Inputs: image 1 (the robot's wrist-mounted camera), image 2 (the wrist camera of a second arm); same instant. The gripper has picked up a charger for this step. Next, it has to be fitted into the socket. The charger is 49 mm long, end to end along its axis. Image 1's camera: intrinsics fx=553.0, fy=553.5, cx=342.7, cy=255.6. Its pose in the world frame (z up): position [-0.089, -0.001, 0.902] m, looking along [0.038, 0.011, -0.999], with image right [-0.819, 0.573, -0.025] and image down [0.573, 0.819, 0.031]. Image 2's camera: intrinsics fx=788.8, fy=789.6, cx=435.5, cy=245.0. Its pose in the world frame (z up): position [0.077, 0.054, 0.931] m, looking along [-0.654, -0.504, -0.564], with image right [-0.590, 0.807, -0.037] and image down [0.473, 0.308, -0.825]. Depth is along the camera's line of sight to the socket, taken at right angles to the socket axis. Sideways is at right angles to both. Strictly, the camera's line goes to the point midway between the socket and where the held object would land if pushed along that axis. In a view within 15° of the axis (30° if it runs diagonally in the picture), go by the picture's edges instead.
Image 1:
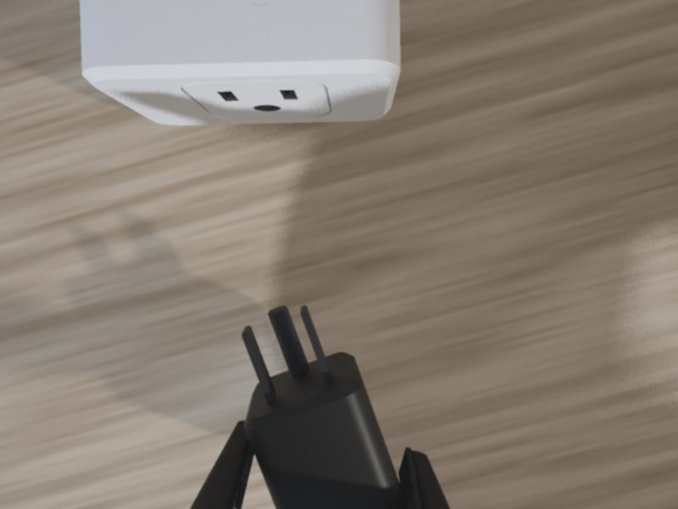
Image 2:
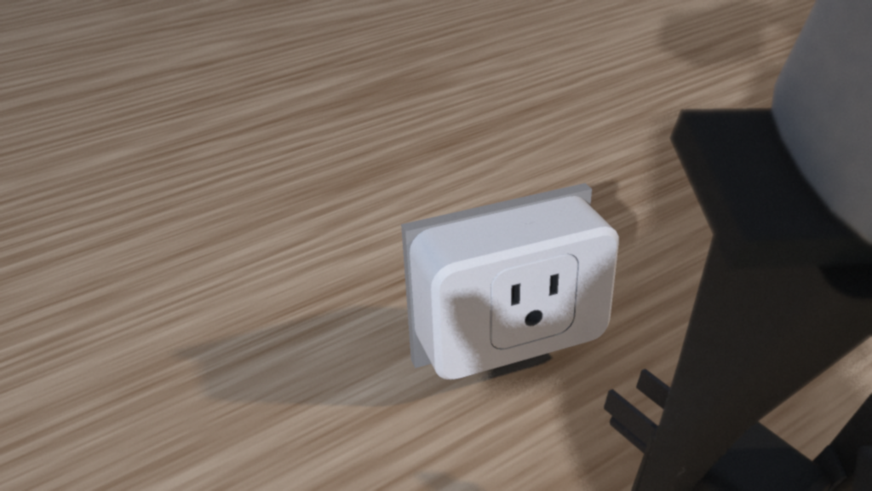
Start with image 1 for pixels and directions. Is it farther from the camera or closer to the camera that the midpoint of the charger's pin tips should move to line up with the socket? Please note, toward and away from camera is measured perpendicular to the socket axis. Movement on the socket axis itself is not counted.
Farther
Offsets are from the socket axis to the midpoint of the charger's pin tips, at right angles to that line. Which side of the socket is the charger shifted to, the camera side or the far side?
The camera side, 1 mm.
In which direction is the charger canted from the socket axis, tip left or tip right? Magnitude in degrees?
19° left
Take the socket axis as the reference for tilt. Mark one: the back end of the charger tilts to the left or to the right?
right
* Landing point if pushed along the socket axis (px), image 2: (540, 298)
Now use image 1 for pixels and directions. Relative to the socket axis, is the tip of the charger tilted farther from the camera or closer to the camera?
Closer
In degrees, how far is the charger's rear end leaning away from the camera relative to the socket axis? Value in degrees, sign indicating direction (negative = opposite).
3
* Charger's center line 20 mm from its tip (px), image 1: (306, 396)
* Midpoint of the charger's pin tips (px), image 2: (619, 401)
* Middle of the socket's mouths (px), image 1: (262, 101)
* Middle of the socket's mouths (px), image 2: (534, 303)
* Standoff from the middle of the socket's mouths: 0.046 m
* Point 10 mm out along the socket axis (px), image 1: (263, 148)
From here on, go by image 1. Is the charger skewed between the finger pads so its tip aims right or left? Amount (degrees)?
31° left
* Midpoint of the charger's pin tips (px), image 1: (275, 313)
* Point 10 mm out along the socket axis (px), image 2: (549, 322)
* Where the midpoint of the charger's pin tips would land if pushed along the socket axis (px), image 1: (270, 100)
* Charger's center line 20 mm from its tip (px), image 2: (681, 452)
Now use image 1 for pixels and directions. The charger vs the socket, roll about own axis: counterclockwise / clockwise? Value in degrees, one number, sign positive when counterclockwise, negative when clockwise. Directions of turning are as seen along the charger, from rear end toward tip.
-5
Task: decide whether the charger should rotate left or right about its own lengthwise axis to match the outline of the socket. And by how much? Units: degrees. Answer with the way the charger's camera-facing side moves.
5° left
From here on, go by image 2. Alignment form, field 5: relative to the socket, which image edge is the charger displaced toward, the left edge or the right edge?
Right edge
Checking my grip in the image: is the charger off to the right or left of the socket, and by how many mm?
Right, 2 mm
